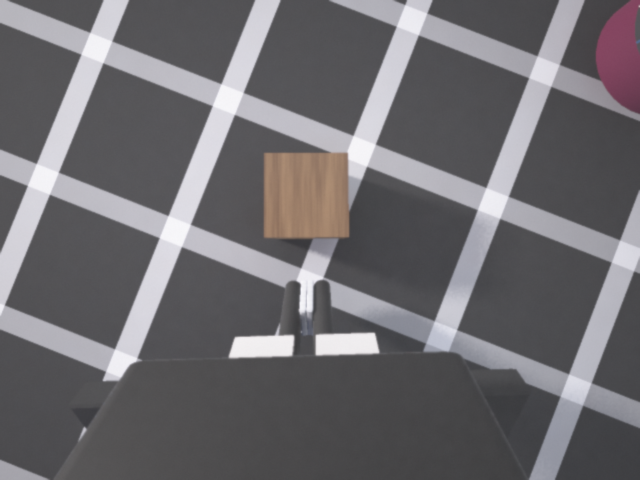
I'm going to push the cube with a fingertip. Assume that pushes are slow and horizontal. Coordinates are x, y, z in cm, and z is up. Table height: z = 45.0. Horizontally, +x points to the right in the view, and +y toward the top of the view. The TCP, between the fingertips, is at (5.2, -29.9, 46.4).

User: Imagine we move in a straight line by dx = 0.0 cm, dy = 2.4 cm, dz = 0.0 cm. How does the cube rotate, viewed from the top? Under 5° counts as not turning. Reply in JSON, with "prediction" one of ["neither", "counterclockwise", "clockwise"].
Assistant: {"prediction": "neither"}

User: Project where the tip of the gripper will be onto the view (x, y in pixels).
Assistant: (308, 225)

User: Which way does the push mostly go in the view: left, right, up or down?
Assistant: up

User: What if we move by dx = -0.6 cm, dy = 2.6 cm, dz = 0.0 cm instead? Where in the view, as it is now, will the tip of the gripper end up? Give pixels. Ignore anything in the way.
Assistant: (292, 220)
